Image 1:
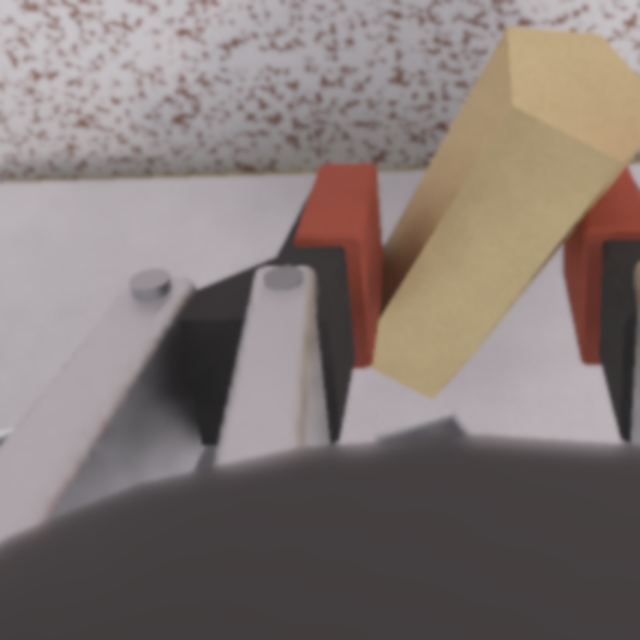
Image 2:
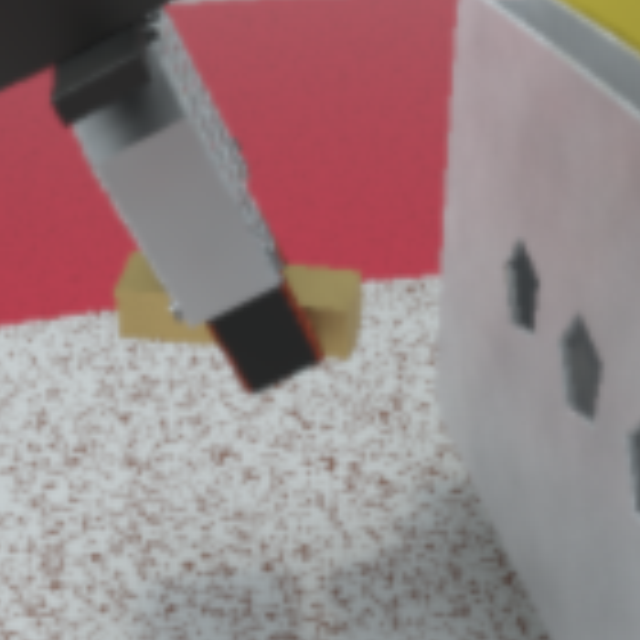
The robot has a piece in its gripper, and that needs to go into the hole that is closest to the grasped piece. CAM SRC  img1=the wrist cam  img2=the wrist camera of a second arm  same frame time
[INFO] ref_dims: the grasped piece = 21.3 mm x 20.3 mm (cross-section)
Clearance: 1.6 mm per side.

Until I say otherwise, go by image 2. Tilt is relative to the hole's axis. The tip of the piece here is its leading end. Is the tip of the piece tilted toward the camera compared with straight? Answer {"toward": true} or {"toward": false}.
{"toward": true}
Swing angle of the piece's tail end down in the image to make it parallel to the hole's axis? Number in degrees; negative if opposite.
+13
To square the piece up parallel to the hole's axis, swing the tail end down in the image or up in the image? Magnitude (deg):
down, 13°
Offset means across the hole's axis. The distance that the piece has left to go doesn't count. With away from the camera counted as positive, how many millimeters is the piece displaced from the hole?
0.8 mm
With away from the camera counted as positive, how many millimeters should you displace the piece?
-0.8 mm
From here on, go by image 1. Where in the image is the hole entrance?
(431, 473)
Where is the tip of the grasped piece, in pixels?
(412, 334)
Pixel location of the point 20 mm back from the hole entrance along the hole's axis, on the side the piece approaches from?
(425, 420)
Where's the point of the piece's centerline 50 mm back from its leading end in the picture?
(555, 125)
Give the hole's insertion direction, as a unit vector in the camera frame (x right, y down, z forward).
[0.08, 0.69, 0.72]
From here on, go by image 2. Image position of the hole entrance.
(521, 289)
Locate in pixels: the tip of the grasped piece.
(355, 317)
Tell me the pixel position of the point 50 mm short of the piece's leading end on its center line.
(156, 298)
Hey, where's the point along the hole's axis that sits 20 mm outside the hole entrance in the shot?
(442, 296)
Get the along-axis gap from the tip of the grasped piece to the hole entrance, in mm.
41.6 mm
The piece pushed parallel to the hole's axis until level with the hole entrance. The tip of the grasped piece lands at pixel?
(521, 301)
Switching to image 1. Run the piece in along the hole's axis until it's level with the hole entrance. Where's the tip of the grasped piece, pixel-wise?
(427, 458)
